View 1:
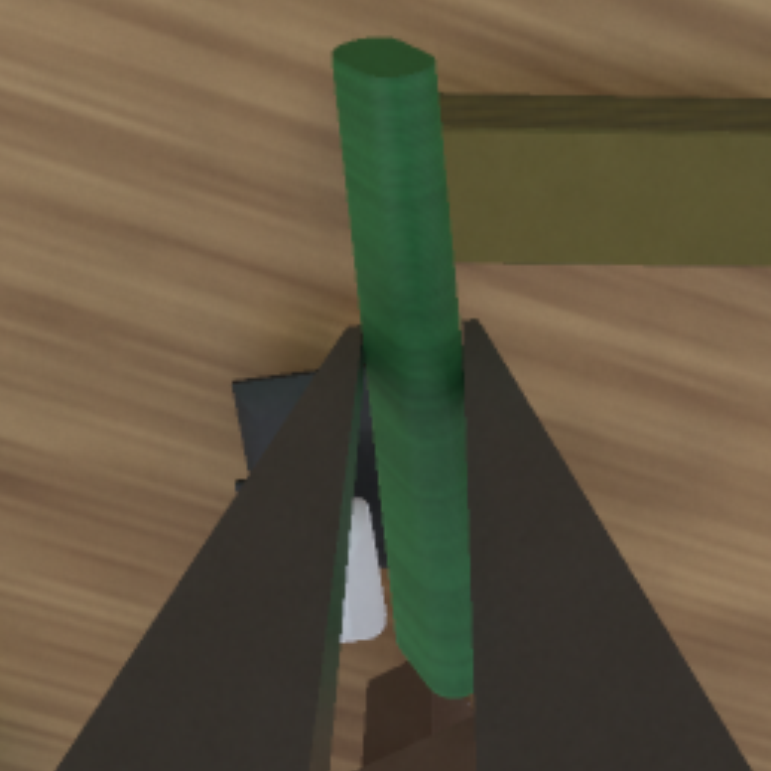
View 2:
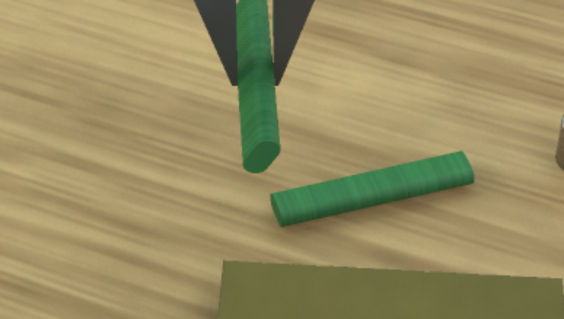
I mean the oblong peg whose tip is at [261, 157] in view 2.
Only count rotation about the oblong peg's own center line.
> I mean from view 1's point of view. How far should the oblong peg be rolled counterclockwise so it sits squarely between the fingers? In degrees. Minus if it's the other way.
-32

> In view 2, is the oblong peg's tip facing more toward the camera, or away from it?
toward

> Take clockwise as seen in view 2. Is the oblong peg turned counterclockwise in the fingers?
no

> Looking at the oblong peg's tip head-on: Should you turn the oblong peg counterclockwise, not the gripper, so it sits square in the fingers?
yes

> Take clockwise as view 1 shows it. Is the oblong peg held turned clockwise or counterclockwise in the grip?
counterclockwise
